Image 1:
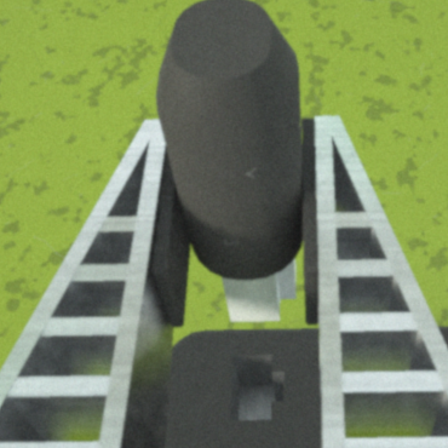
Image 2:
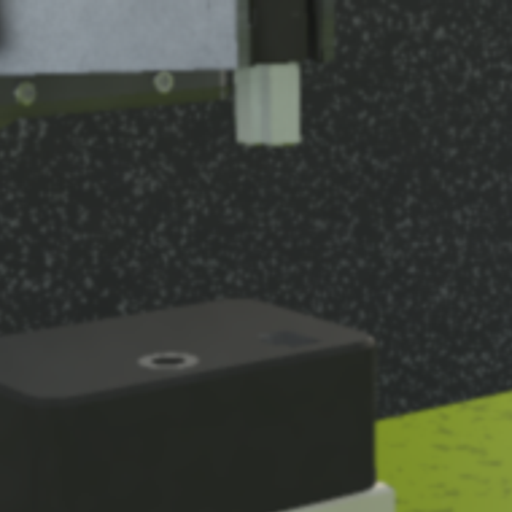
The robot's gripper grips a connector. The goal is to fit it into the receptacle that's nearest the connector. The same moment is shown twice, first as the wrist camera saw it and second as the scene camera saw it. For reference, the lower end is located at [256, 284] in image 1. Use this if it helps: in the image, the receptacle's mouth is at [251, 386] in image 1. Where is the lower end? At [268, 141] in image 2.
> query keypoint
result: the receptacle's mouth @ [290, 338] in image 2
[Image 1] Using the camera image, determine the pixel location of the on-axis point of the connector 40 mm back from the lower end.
[228, 86]
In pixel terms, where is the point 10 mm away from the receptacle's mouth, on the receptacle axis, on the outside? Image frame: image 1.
[247, 364]
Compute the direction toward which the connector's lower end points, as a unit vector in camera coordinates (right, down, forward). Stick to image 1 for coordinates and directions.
[0.03, 0.58, 0.81]
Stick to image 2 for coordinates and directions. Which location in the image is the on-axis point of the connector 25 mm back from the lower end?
[264, 5]
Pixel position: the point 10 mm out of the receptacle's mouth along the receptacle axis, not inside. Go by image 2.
[289, 289]
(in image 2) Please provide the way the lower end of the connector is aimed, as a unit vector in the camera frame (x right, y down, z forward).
[-0.01, 0.92, 0.39]
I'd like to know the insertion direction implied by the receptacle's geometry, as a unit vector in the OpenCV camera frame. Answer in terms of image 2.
[-0.01, 0.92, 0.39]
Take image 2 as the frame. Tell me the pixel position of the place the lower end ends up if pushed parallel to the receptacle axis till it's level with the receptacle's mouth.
[273, 340]
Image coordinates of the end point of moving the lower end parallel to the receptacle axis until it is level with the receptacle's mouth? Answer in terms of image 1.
[271, 390]
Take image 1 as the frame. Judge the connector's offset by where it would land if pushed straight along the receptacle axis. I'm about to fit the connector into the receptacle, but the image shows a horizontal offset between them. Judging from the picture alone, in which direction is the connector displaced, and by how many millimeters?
Right, 3.4 mm.
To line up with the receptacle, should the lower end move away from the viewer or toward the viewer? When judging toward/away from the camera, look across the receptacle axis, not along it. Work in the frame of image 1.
away
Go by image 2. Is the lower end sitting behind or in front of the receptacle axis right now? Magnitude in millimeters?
in front, 1.5 mm
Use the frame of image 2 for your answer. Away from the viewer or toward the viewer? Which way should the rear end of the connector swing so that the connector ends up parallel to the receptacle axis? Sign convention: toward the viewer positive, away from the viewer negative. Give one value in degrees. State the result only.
0
